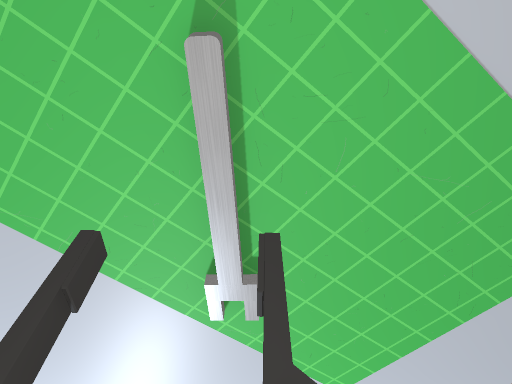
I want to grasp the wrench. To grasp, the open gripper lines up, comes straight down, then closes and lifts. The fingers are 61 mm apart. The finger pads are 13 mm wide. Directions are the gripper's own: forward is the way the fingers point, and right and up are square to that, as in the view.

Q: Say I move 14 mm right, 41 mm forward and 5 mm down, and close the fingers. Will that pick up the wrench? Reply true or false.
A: true

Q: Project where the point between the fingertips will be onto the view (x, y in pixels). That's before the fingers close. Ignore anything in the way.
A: [226, 197]

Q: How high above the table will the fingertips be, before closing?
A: 4 mm

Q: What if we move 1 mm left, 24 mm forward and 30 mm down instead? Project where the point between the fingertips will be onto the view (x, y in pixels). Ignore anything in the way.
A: [195, 257]

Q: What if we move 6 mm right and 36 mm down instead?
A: [203, 304]
